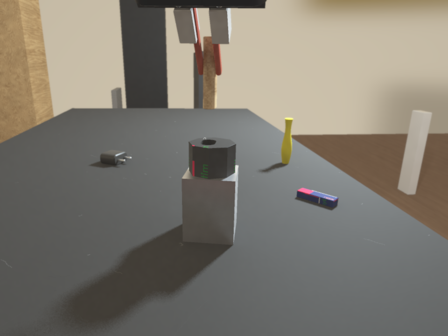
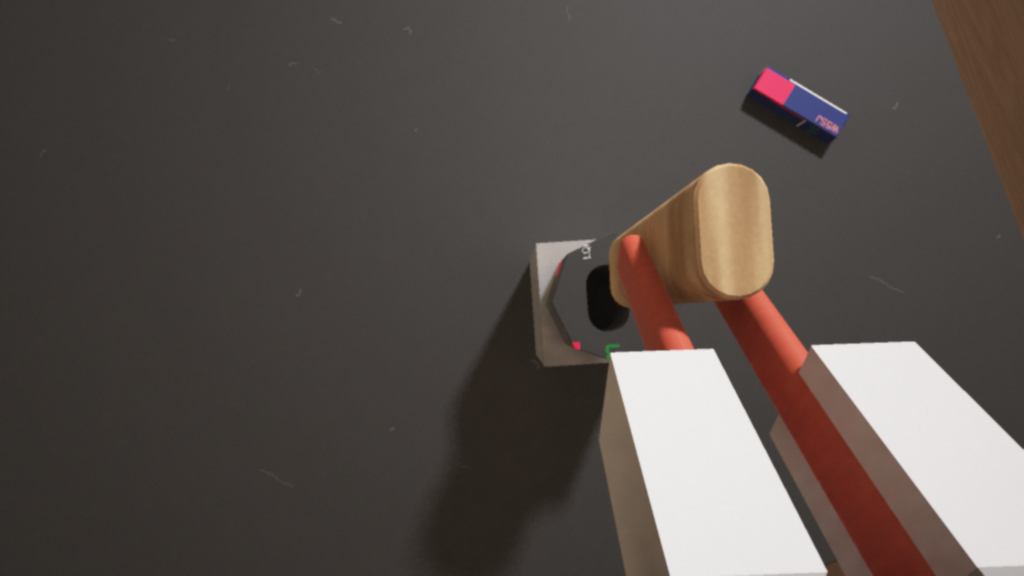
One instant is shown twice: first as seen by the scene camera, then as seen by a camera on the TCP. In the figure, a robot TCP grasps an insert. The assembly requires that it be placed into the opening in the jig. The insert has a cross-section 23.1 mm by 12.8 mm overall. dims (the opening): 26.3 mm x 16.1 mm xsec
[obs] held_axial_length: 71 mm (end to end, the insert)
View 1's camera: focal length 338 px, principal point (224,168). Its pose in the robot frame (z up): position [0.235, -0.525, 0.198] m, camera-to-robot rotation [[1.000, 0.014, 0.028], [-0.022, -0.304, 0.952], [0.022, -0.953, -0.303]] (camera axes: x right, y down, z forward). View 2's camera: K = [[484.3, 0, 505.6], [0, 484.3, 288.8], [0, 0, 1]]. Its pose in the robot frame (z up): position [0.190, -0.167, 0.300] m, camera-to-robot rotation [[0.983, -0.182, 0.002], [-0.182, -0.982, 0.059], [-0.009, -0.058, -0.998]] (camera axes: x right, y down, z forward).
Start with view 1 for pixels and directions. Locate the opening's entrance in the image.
(208,142)
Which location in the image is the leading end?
(209,108)
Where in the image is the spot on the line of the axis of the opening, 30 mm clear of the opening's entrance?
(208,114)
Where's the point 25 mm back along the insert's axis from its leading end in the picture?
(210,84)
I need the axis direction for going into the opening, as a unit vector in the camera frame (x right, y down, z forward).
[-0.02, 0.95, 0.30]
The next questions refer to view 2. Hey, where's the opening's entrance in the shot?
(607,298)
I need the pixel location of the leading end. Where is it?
(629,271)
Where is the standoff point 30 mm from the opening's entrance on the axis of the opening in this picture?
(626,294)
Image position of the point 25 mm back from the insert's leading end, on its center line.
(653,261)
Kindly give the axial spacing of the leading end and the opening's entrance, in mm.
36
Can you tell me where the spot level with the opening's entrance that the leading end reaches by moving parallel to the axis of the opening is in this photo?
(606,279)
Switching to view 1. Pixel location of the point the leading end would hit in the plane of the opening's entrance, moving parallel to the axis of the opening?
(209,140)
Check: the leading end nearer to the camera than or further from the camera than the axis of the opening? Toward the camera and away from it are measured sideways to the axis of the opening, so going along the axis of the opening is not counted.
Further
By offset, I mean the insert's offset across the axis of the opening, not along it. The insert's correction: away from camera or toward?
Toward the camera.
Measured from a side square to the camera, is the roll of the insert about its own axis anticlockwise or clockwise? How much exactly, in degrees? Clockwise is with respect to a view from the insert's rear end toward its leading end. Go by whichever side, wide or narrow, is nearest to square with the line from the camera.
9° clockwise
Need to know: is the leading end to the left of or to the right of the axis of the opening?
Right
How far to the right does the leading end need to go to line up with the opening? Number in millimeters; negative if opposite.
-1
